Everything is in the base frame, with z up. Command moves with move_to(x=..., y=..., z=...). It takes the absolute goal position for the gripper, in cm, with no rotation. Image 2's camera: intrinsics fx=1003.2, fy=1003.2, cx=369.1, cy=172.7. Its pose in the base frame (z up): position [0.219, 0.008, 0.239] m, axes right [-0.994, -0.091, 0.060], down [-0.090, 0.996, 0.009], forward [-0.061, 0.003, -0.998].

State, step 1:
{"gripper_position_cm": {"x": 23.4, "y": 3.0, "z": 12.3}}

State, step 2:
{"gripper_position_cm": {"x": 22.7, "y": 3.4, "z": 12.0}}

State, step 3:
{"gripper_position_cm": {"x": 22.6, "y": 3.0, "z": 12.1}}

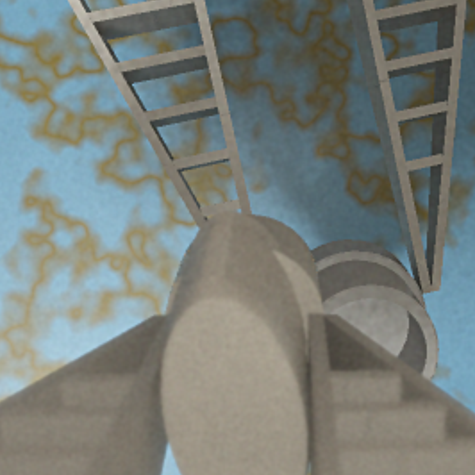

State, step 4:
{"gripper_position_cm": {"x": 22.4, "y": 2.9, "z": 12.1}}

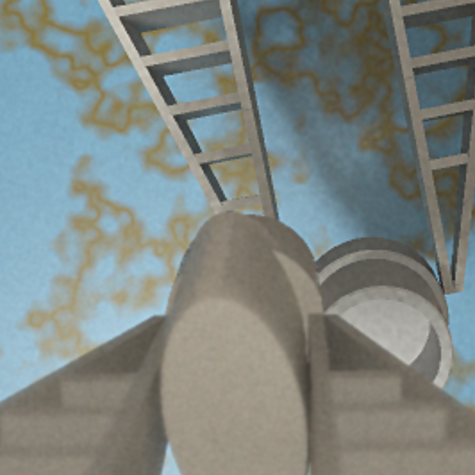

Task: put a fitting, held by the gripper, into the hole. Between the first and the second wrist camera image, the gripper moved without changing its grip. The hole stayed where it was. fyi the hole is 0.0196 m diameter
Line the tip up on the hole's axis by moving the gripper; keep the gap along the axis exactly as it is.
move_to(x=20.2, y=4.6, z=11.7)
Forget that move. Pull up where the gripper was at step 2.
{"x": 22.7, "y": 3.4, "z": 12.0}
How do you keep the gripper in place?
move_to(x=22.4, y=2.9, z=12.1)
